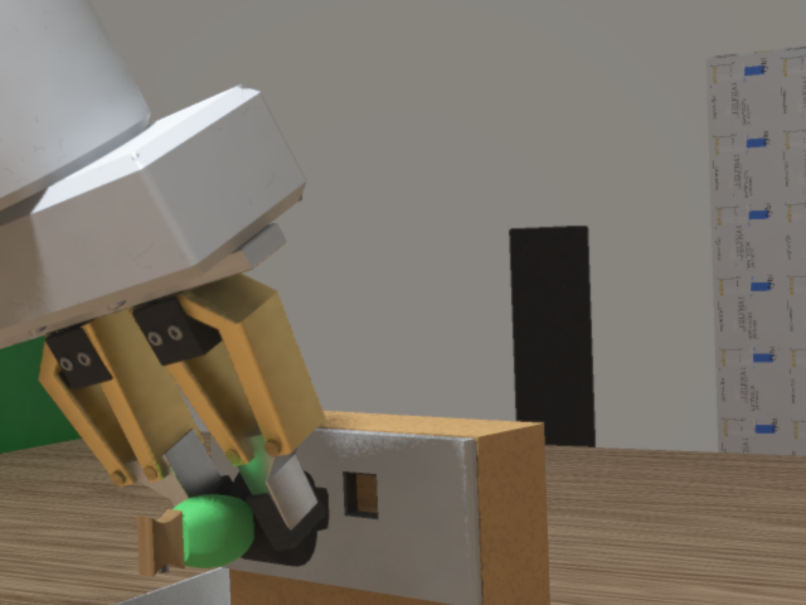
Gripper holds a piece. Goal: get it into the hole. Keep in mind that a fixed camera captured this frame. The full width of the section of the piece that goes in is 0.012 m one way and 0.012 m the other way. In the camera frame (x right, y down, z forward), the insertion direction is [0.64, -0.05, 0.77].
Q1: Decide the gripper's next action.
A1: It's lined up and straight, so push it straight in.
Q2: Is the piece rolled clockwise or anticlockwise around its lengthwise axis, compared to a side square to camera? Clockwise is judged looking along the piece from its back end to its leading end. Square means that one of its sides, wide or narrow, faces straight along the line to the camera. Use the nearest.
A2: Clockwise
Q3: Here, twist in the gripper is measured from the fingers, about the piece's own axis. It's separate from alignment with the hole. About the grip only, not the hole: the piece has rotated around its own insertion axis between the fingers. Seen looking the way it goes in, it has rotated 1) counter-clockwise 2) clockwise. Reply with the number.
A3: 2
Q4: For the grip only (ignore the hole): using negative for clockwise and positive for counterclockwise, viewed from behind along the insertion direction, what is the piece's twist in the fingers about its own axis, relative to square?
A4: -11°
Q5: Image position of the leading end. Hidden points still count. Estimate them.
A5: [320, 504]
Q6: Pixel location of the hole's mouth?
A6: [360, 495]
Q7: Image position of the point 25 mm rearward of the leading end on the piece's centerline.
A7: [260, 518]
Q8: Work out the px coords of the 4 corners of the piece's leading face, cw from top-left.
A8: [311, 492], [328, 494], [329, 516], [312, 514]
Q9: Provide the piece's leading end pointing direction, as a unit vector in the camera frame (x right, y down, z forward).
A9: [0.64, -0.06, 0.77]
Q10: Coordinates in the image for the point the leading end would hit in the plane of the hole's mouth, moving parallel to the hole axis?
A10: [360, 495]
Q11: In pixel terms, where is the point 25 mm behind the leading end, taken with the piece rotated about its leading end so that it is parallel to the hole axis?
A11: [260, 518]
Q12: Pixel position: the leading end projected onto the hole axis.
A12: [320, 504]
